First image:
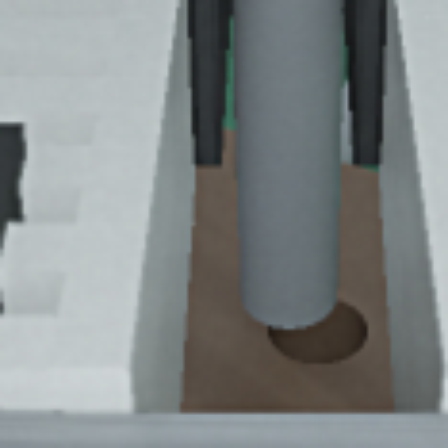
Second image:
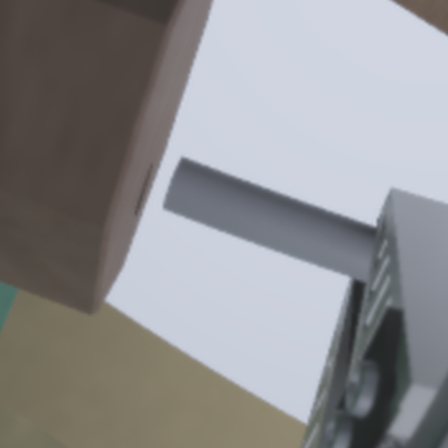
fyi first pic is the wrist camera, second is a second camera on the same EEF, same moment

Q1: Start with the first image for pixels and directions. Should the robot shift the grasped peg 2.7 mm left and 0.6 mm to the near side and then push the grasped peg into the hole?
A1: No. That move goes the wrong way. Swing the grasped peg's tail end 4° to the far side, pivoting on its tip. Move the grasped peg 2.7 mm right and 0.6 mm to the near side. Then guide it straight in.
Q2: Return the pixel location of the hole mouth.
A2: (318, 330)
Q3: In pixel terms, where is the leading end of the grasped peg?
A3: (289, 293)
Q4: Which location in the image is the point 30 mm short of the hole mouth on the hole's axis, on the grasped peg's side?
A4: (322, 62)
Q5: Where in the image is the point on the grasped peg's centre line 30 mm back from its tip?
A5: (287, 31)
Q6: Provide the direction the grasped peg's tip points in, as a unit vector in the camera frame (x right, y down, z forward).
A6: [0.00, 0.84, 0.54]
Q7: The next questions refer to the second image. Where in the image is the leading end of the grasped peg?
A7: (172, 182)
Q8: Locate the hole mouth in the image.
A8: (143, 189)
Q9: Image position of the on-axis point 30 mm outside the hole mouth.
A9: (325, 248)
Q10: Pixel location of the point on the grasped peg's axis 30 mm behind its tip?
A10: (353, 248)
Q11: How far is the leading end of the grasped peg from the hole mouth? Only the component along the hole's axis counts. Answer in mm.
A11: 4.1 mm
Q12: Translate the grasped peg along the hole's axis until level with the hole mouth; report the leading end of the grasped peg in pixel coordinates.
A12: (148, 174)
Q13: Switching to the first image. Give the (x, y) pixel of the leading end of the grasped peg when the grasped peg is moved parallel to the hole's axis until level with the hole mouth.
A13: (289, 325)
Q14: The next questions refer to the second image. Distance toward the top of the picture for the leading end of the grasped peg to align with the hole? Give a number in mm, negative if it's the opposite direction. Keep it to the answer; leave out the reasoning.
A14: -2.5
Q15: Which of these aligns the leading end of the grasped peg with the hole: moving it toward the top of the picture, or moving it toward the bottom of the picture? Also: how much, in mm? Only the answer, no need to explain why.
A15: down, 2.5 mm
